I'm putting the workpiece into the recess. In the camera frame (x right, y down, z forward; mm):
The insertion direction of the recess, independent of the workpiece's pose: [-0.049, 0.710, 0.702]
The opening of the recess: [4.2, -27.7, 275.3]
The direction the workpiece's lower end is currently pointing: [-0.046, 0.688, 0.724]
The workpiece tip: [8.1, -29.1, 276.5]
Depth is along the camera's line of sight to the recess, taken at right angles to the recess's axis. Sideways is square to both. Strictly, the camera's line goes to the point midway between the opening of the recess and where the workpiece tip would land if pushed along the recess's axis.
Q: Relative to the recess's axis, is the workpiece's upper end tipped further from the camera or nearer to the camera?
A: Nearer
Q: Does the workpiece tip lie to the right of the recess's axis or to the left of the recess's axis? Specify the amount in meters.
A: Right, 0.0037 m
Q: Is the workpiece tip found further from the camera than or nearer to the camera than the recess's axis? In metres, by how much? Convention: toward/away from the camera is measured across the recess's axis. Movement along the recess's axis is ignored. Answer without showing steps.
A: Further, 0.0022 m
